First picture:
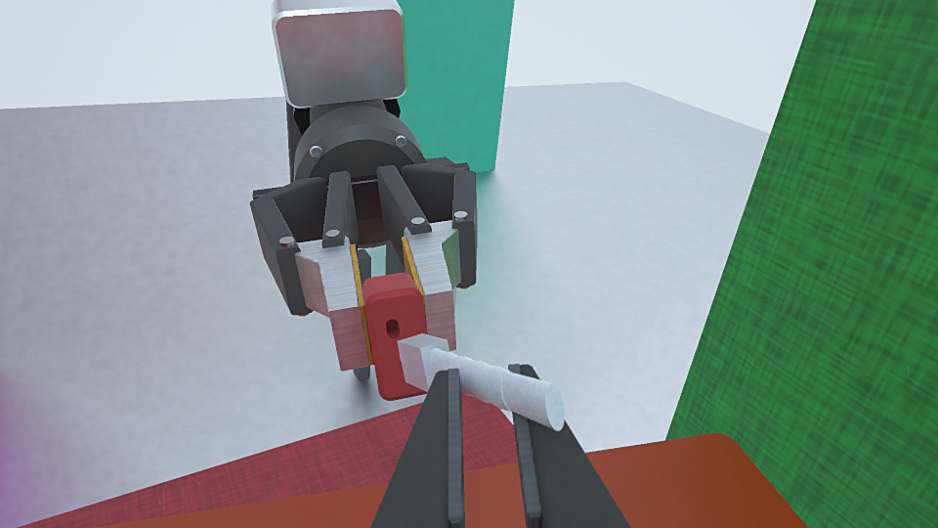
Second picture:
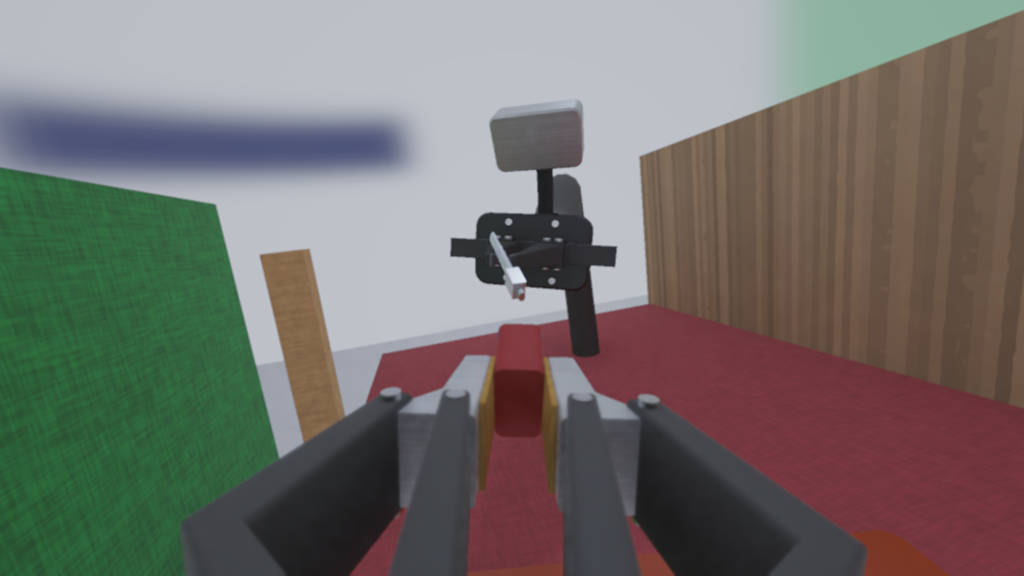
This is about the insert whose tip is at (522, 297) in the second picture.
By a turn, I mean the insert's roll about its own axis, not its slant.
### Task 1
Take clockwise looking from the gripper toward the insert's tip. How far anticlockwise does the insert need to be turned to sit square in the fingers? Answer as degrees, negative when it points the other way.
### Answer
-8

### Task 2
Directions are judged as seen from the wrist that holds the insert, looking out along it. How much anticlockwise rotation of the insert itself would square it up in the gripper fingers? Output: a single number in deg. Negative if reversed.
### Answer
-8
